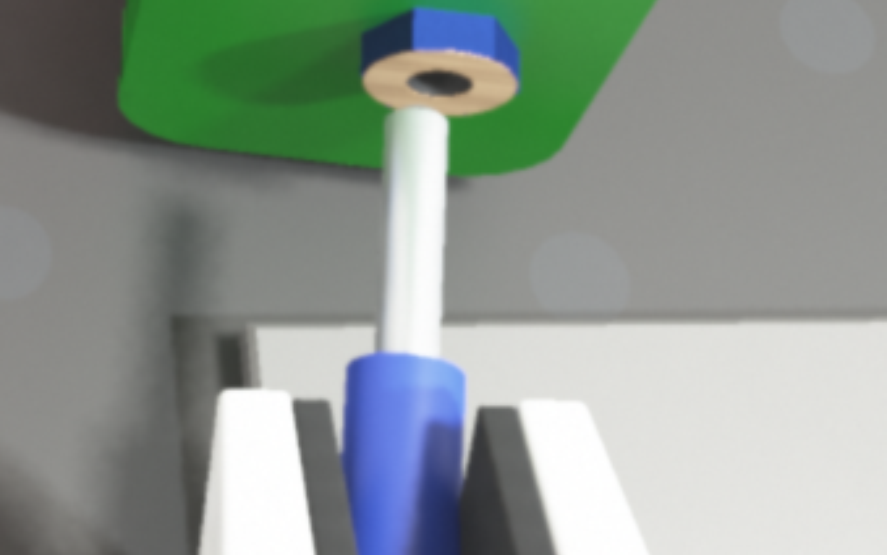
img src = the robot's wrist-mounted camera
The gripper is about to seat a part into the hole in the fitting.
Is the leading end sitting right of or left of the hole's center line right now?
Left
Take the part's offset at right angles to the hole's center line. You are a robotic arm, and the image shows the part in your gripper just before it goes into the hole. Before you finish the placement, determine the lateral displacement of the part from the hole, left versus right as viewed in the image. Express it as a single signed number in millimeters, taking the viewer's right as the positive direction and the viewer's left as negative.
-1.5 mm
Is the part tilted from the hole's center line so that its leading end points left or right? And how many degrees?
Right, 1°
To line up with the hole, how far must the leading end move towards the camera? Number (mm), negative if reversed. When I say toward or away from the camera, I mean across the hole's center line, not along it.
-1.2
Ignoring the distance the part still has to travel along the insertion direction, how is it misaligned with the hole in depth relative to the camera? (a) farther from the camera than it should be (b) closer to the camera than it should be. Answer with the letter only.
b
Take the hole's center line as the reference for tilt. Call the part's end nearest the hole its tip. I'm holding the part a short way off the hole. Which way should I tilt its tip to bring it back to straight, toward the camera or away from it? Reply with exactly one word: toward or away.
toward
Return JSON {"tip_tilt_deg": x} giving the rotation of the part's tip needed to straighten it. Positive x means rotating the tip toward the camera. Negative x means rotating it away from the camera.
{"tip_tilt_deg": 2}
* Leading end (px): (416, 114)
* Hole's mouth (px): (439, 83)
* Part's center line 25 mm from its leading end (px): (400, 483)
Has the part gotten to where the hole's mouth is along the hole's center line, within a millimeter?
No
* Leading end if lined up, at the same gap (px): (439, 122)
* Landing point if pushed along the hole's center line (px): (417, 75)
